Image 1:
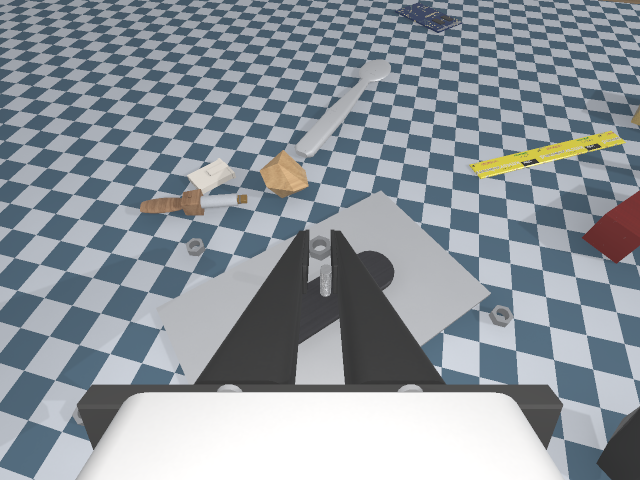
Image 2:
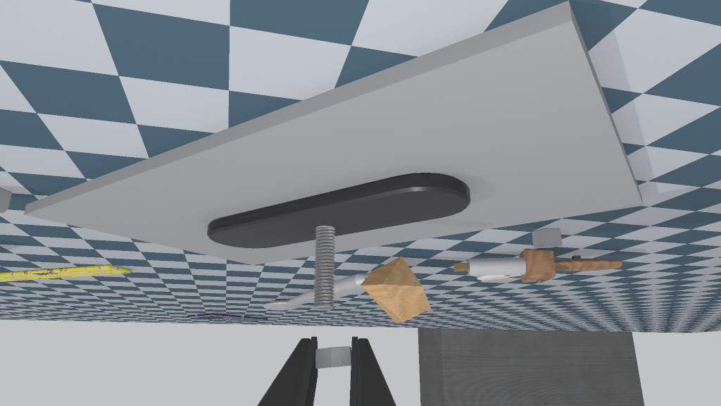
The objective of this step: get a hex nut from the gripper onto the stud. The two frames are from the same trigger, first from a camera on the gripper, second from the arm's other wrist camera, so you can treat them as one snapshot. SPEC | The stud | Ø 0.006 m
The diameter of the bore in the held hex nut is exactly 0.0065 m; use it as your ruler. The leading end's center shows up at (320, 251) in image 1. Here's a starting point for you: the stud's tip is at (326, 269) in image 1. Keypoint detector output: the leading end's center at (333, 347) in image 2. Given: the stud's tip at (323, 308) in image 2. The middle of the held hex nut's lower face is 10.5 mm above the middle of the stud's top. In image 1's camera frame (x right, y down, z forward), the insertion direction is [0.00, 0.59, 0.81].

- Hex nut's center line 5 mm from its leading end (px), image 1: (319, 245)
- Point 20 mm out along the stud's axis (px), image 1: (326, 245)
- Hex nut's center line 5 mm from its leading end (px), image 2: (334, 366)
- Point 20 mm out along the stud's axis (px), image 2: (321, 384)
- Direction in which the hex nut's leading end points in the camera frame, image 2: [-0.09, -0.94, 0.32]
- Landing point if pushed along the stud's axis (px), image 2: (334, 309)
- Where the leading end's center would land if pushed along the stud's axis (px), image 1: (320, 263)
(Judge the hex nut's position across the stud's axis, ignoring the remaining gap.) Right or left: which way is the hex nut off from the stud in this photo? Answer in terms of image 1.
It's off to the left.
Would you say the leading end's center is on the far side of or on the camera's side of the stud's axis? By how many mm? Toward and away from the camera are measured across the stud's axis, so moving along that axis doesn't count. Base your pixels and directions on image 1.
Far side, 3 mm
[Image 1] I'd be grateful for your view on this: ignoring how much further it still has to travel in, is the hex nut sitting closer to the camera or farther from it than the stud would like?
farther
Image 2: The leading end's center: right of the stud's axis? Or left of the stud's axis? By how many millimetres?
Right, 3 mm
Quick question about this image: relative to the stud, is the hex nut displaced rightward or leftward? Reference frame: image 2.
It's displaced rightward.
